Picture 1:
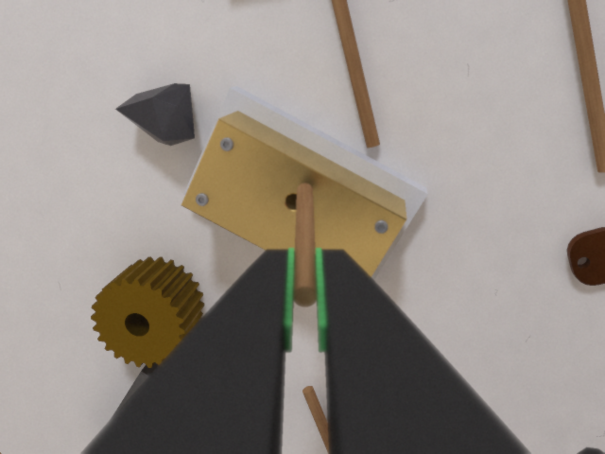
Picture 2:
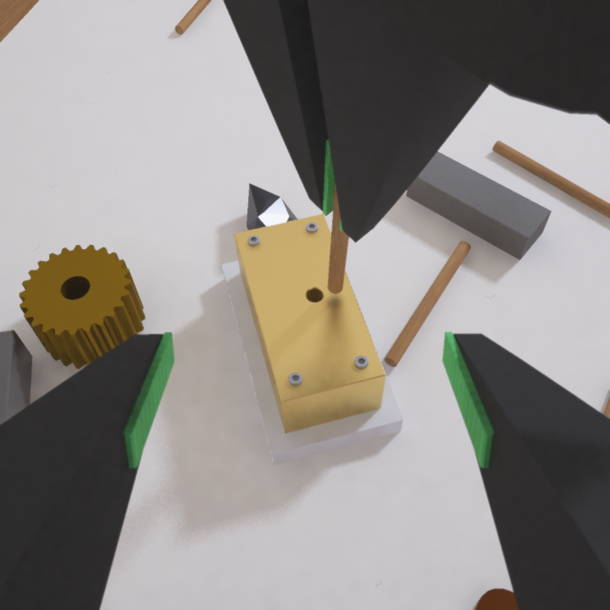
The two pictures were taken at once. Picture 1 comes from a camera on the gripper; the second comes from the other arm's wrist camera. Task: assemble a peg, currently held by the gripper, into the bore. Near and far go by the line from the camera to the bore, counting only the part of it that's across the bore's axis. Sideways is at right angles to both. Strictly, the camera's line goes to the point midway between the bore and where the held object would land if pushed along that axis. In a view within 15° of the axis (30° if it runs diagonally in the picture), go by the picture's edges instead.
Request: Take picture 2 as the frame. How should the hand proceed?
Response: Swing the peg's rear end 10.4° away from the viewer, pivoting on its tip. Shift the peg 6.2 mm to the left. Then slide it straight in.
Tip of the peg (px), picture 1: [304, 190]
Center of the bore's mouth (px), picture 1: [293, 202]
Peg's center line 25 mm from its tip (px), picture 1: [304, 226]
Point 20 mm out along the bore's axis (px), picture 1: [281, 222]
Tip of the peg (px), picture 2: [335, 286]
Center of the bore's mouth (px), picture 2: [314, 294]
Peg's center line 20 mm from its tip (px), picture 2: [338, 255]
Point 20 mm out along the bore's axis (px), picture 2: [314, 254]
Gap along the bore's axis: 3.9 mm
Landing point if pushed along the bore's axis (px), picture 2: [335, 294]
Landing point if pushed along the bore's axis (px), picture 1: [306, 187]
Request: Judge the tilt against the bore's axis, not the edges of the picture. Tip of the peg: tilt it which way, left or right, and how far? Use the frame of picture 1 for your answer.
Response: 10.4° to the right
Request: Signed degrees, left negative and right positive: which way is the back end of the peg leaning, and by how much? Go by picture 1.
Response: +10.4°
